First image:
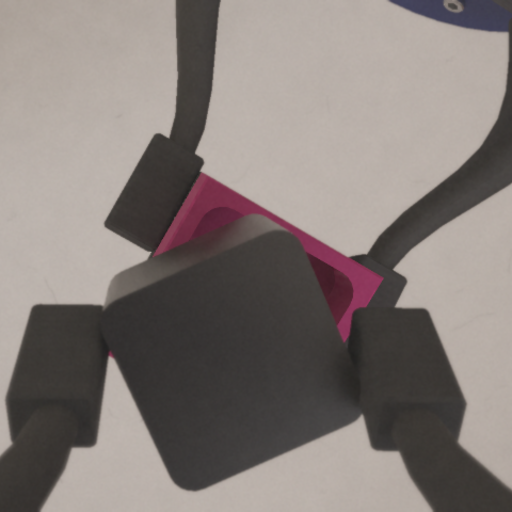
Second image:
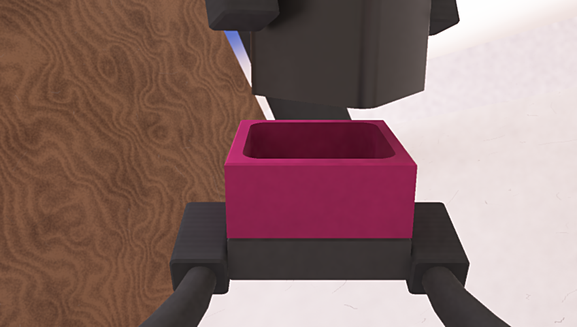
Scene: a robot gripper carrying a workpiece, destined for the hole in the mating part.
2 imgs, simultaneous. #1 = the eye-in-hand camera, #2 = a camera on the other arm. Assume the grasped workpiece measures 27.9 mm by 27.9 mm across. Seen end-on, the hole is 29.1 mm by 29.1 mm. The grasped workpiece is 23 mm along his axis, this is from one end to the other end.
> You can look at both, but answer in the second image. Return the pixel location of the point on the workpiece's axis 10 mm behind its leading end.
[340, 41]
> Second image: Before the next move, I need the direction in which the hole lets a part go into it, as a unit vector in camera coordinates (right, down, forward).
[0.00, 0.95, 0.30]
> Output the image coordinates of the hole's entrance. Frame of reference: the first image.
[244, 316]
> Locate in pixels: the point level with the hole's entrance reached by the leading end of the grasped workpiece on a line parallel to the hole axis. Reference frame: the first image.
[214, 312]
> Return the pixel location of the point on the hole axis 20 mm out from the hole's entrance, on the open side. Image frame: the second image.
[317, 40]
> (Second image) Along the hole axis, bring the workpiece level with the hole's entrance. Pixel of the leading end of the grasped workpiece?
[338, 135]
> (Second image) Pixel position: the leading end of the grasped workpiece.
[339, 91]
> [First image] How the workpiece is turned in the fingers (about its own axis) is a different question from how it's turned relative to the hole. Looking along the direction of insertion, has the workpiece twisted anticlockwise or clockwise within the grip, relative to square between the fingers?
anticlockwise
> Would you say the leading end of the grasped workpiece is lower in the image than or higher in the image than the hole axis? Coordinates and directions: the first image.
higher
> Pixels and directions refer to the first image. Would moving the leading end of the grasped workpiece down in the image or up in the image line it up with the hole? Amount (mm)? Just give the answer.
1 mm down
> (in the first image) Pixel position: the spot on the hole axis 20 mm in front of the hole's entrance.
[261, 344]
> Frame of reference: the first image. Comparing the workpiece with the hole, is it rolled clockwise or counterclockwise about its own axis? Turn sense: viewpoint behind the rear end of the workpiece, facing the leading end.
clockwise
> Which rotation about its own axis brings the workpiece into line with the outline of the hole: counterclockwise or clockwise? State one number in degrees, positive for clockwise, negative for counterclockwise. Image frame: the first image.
-36
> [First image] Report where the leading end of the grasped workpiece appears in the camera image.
[219, 324]
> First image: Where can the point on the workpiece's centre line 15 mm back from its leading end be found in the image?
[228, 347]
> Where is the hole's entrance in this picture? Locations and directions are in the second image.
[316, 138]
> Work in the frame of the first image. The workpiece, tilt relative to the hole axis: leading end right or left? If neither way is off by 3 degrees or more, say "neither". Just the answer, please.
neither
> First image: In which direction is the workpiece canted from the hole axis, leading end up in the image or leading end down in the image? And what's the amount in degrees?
0 degrees
